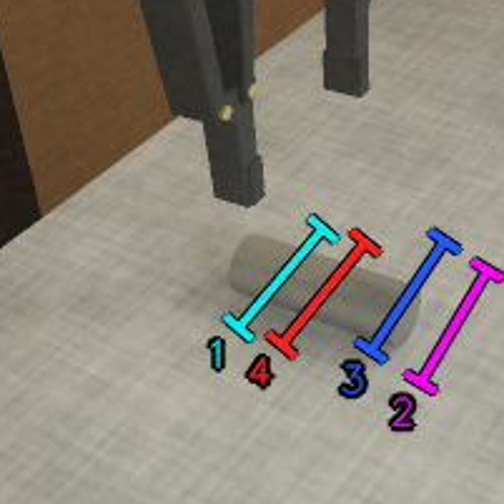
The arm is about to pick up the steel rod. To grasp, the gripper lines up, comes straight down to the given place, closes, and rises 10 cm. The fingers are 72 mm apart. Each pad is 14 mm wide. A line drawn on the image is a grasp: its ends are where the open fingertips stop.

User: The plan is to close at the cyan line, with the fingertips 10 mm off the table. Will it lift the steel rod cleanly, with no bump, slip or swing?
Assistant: Yes.
